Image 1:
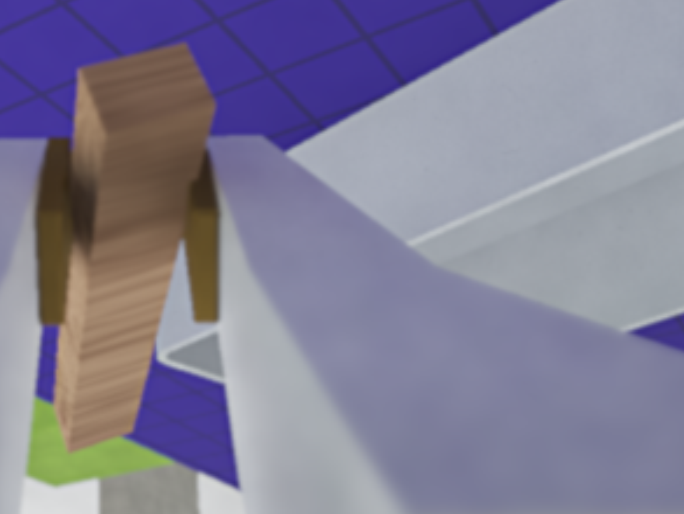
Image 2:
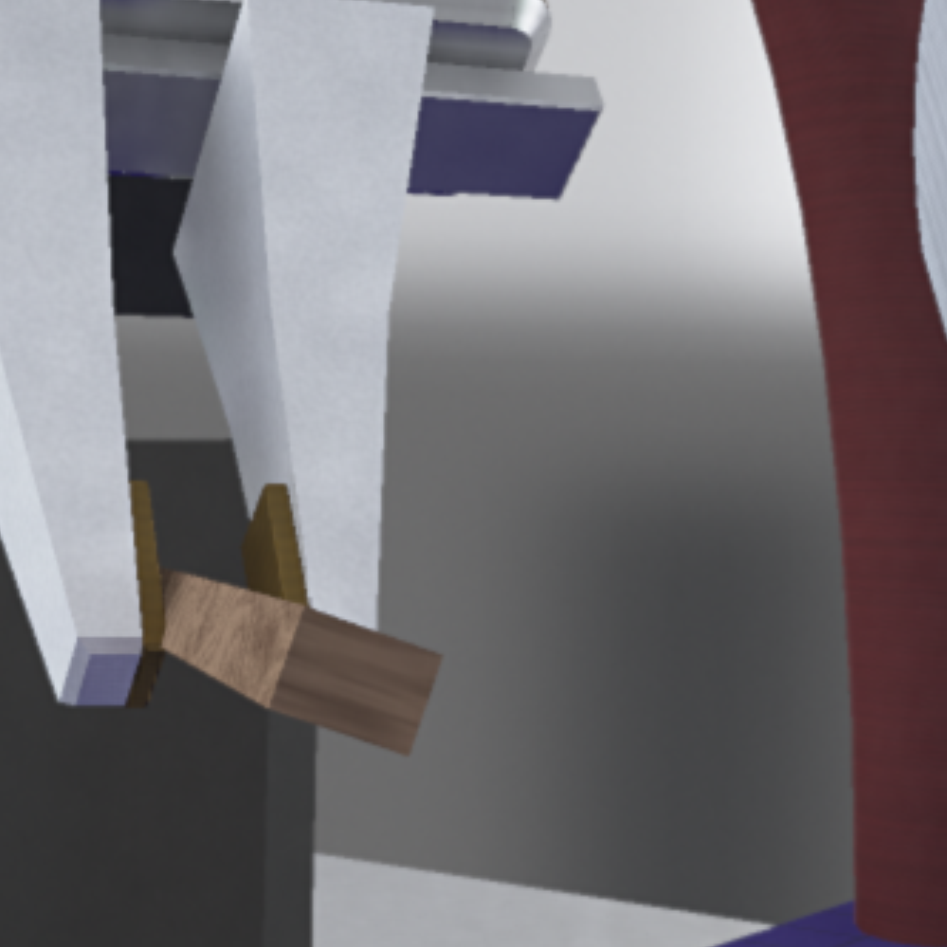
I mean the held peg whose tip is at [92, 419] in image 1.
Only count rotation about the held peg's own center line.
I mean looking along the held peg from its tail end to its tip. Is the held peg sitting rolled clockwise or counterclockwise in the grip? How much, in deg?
Counterclockwise, 19.1°
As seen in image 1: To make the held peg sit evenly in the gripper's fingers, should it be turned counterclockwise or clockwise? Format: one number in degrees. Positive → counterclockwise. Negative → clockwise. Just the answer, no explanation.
-19.1
